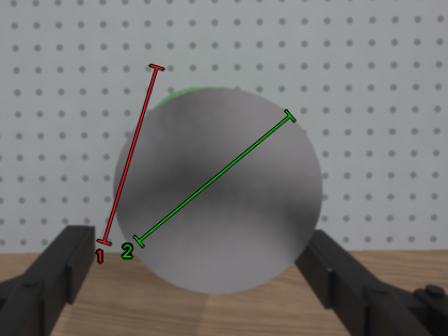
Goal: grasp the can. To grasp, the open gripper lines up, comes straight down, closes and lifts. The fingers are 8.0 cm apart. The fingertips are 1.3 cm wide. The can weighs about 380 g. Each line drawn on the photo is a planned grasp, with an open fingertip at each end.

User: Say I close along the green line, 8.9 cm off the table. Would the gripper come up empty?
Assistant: No.
